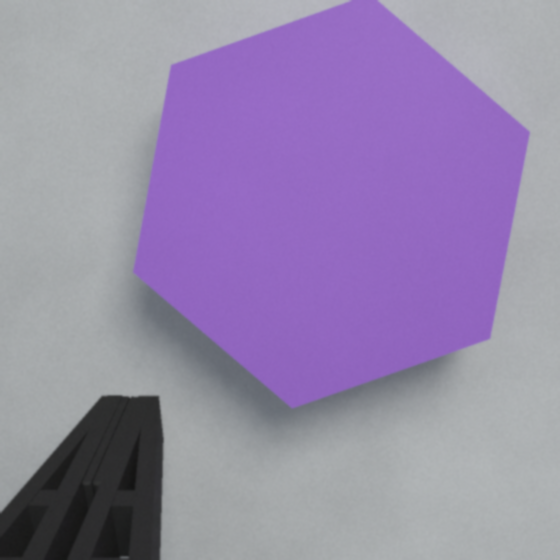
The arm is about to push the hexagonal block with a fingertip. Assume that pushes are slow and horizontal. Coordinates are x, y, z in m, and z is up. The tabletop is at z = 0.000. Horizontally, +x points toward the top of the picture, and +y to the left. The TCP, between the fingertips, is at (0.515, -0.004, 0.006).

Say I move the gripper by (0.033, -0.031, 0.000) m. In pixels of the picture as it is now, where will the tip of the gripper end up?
(278, 262)

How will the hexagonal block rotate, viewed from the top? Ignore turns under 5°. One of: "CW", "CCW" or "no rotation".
no rotation
